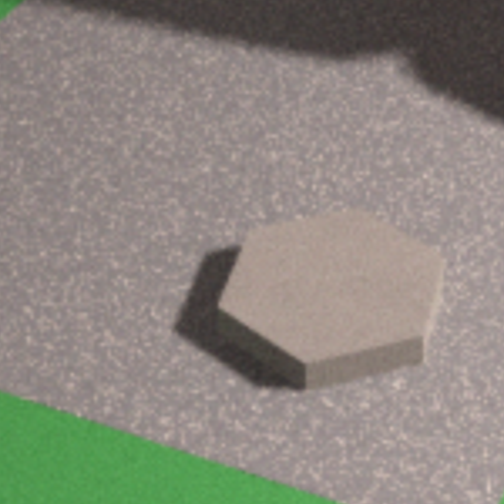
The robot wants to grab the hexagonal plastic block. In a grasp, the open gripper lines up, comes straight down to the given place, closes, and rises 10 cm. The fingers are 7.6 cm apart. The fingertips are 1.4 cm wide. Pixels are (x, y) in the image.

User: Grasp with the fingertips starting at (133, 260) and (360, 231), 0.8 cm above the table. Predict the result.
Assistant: A finger hits the hexagonal plastic block on the way in.
